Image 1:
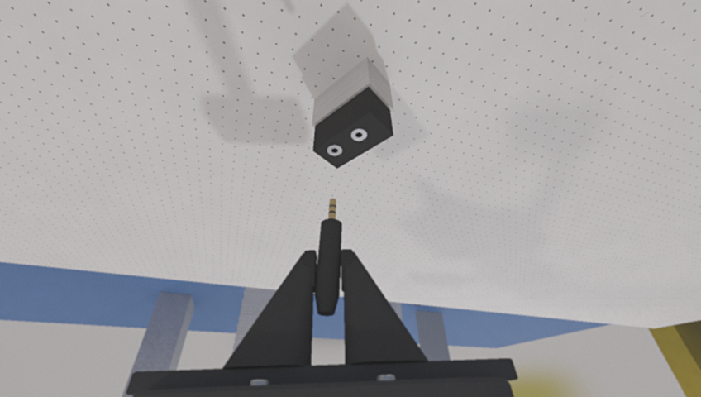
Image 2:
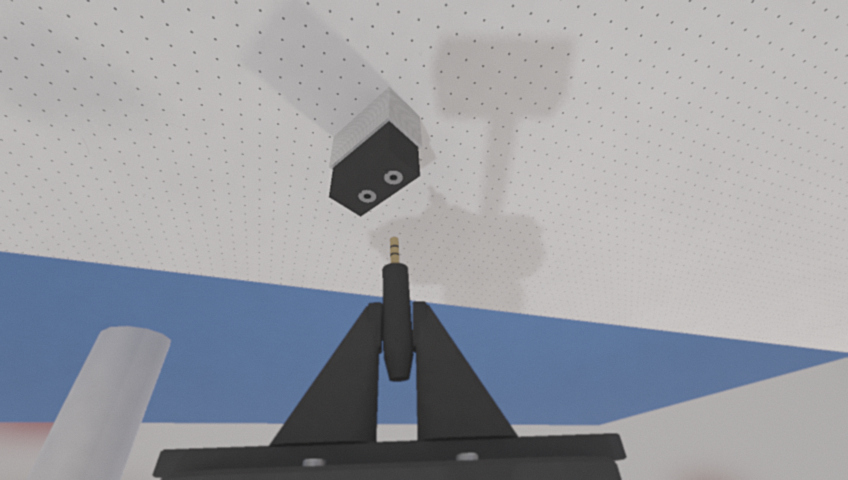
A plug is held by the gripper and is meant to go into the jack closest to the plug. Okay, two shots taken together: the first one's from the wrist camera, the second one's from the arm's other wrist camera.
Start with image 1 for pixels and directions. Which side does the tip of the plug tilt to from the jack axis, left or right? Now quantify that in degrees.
1° right
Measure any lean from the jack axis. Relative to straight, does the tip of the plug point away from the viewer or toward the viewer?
away
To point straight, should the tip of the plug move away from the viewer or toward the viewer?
toward
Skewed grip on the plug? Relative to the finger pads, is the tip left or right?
Right
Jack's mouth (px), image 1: (334, 150)
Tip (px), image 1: (333, 199)
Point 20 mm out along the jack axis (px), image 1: (333, 178)
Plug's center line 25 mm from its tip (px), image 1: (330, 246)
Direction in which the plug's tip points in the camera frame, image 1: [0.01, -0.79, 0.61]
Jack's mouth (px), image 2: (393, 177)
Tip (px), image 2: (394, 238)
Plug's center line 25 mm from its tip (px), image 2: (396, 296)
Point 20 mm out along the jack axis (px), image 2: (393, 211)
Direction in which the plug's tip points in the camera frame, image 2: [-0.08, -0.82, 0.57]
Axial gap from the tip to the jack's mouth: 33.5 mm
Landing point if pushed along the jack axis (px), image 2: (393, 179)
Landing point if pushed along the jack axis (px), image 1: (334, 149)
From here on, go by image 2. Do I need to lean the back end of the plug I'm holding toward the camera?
Yes.
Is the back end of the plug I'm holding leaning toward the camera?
No.
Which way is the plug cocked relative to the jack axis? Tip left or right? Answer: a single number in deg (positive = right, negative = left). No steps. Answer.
-1
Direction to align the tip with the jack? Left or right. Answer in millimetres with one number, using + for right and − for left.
-0.1
